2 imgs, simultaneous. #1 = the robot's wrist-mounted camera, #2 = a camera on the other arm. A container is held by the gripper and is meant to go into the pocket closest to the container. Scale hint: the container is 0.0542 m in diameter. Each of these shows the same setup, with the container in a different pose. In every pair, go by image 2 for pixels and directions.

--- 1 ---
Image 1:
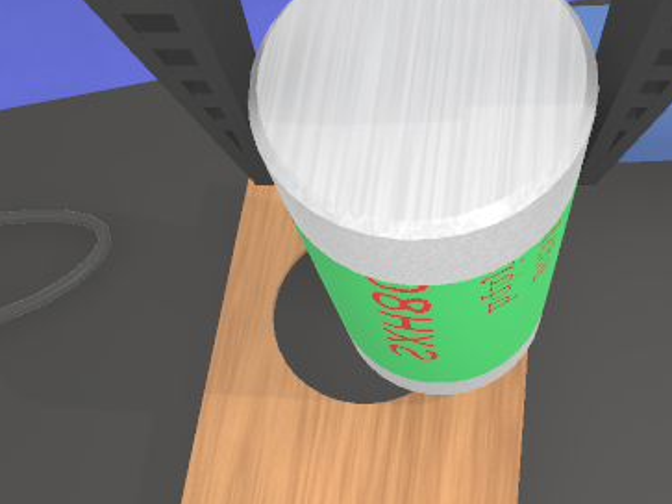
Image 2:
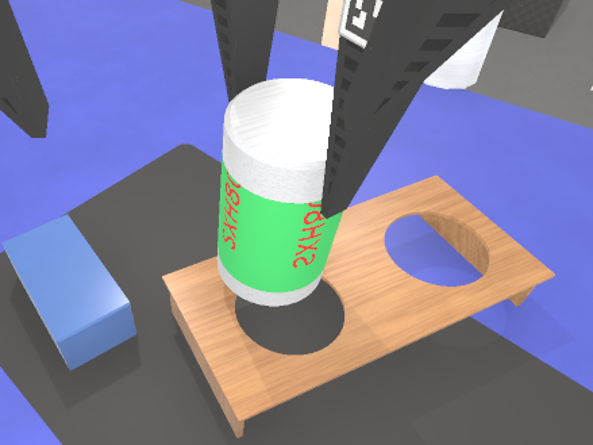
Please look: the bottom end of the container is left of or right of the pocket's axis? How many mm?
13.5 mm left
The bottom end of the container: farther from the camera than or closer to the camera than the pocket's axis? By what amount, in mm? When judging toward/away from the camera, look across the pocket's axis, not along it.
17.0 mm farther
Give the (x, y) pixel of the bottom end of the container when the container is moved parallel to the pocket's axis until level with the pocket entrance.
(267, 277)
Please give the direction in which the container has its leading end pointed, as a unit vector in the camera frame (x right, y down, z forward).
[0.00, 0.60, 0.80]
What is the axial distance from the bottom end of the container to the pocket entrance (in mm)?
11.3

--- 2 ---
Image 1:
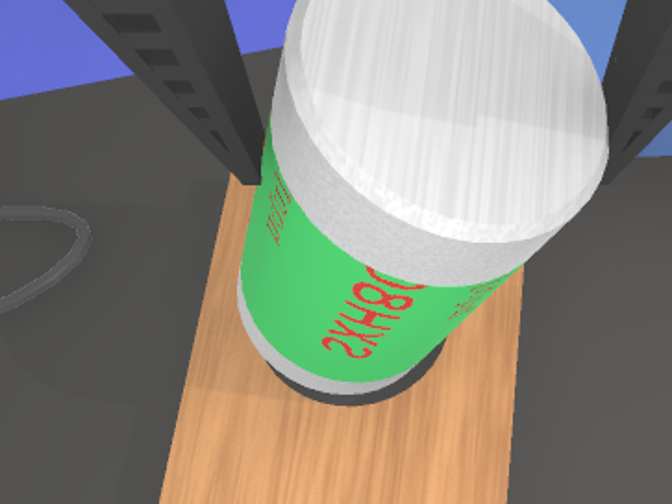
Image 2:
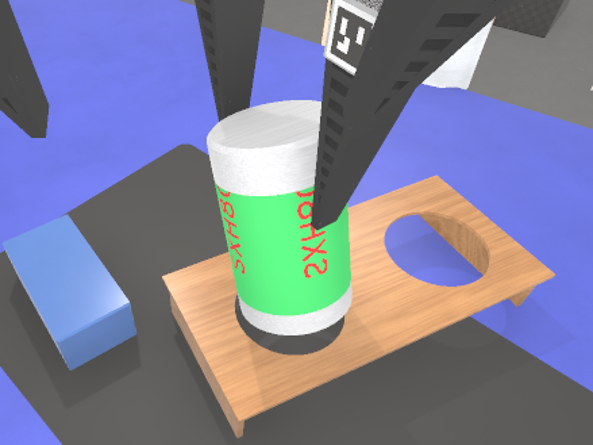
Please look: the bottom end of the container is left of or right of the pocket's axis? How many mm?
2.1 mm right
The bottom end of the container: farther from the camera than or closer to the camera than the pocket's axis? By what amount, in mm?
1.6 mm closer
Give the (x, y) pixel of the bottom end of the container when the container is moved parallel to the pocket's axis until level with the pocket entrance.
(293, 310)
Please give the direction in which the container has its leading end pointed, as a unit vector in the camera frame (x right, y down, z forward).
[0.21, 0.81, 0.55]
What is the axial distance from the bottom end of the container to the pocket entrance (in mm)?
8.4

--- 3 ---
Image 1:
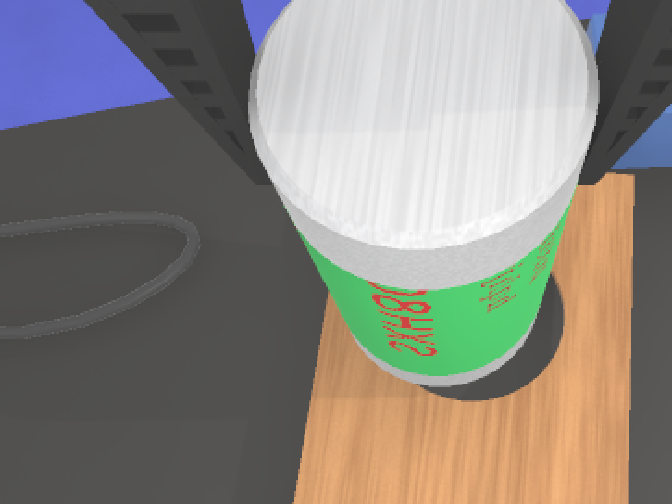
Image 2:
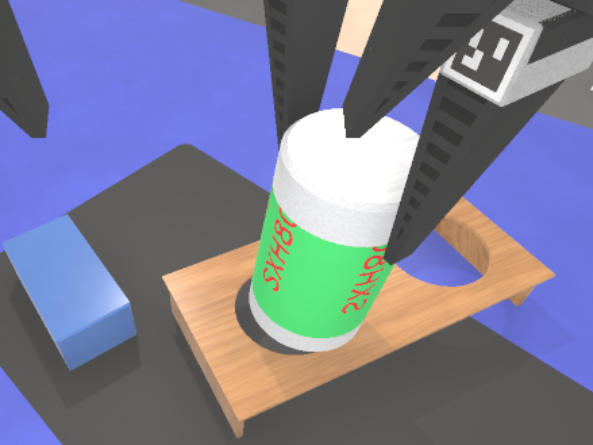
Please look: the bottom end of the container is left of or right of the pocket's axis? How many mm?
6.9 mm right
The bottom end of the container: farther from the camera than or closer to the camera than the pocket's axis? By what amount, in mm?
5.9 mm closer
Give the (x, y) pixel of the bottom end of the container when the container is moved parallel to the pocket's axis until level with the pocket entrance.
(301, 319)
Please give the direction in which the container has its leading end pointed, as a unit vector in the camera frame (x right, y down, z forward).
[-0.04, 0.62, 0.78]
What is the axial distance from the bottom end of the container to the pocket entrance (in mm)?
13.1

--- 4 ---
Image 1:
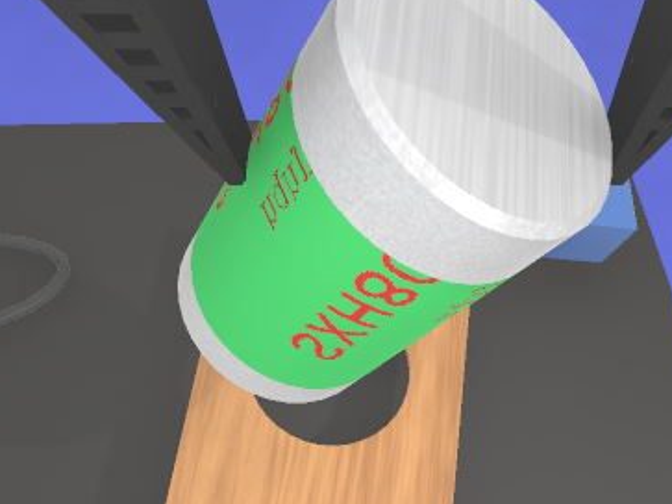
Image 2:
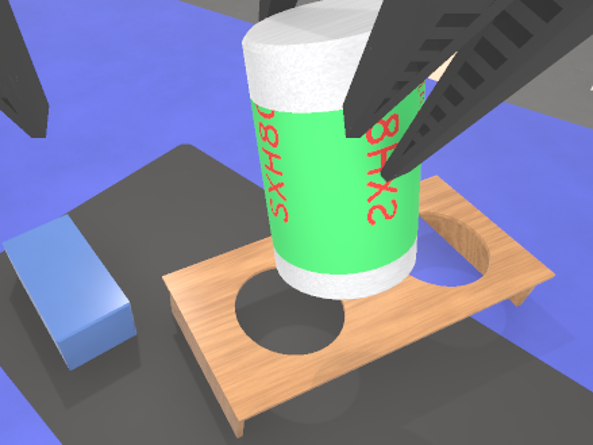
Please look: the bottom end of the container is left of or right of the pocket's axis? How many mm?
18.1 mm right
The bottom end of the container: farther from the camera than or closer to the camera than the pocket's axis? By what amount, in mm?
10.2 mm closer
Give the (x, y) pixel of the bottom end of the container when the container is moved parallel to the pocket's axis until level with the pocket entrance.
(321, 332)
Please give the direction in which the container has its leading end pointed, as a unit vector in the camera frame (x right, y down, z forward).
[0.22, 0.78, 0.59]
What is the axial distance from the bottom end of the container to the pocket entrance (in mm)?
55.5

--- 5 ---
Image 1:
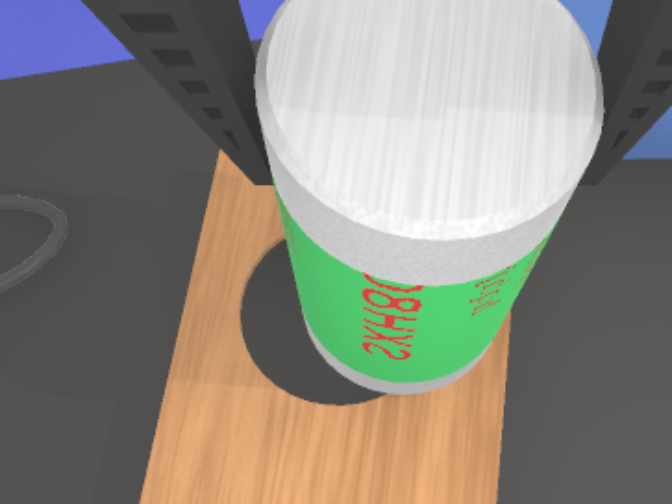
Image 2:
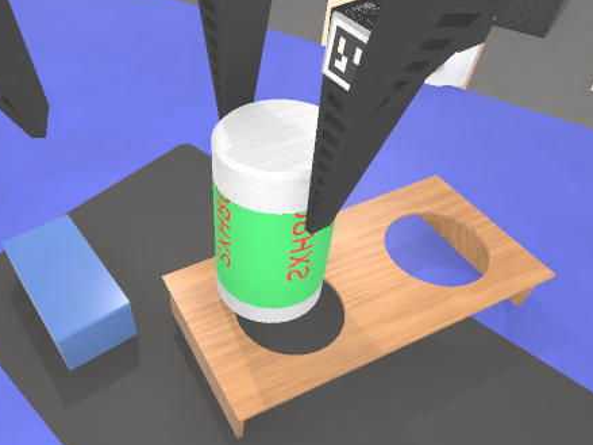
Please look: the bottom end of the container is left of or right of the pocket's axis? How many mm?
12.5 mm left
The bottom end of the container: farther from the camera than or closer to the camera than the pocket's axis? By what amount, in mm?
11.5 mm farther
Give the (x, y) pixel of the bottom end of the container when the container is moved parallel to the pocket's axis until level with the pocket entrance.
(267, 285)
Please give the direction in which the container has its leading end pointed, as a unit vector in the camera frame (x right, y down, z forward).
[0.06, 0.67, 0.74]
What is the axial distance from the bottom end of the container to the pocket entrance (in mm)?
2.3
